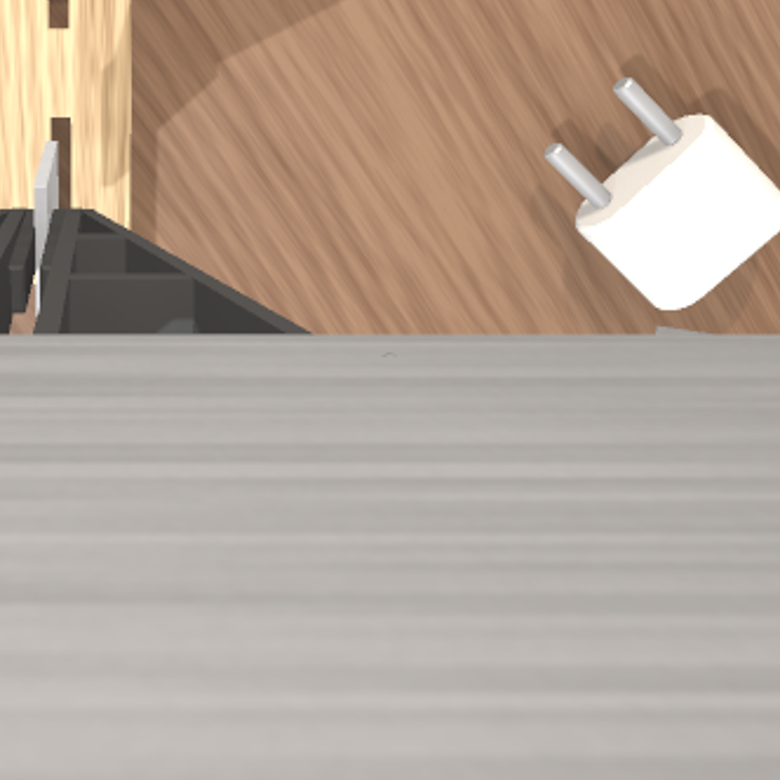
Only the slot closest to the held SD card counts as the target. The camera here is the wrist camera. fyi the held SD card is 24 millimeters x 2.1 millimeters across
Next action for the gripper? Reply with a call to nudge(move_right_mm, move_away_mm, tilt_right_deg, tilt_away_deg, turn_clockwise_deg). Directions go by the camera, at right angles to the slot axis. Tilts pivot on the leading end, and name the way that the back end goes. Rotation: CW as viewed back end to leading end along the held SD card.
nudge(0.8, 0.8, 0, 0, 0)
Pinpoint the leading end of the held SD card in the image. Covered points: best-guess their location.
(53, 201)
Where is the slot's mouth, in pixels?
(61, 178)
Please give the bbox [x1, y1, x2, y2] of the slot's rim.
[50, 117, 72, 237]
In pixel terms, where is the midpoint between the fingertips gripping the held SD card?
(47, 228)
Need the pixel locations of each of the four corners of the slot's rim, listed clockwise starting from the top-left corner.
(50, 117), (70, 117), (72, 237), (52, 237)
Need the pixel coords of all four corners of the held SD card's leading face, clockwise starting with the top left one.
(46, 140), (57, 140), (59, 260), (48, 260)
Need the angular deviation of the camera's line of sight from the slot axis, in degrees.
15°
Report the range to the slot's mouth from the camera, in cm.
20.7 cm
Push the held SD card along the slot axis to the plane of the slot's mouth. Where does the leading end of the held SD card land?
(58, 174)
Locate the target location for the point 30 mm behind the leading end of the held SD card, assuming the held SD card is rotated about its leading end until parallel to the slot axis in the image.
(42, 254)
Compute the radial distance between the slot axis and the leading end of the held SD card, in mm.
1.1 mm
